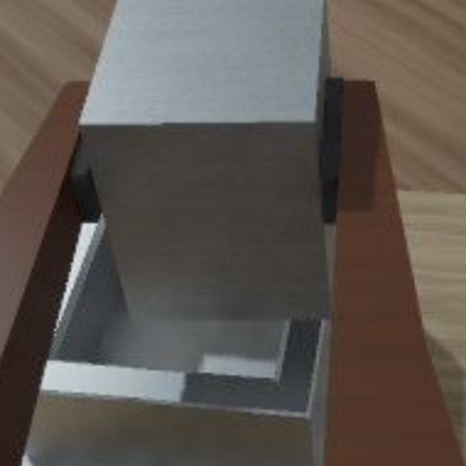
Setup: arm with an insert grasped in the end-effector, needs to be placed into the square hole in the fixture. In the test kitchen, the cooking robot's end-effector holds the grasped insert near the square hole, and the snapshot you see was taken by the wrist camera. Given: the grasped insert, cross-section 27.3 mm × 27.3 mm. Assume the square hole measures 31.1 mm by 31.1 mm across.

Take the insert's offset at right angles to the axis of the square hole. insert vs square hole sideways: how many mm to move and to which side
8.5 mm, left
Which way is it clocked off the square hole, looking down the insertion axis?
Counterclockwise
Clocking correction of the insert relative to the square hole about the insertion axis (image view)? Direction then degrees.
CW 5 deg
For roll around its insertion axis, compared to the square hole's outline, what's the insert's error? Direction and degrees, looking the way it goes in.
Counterclockwise 5°
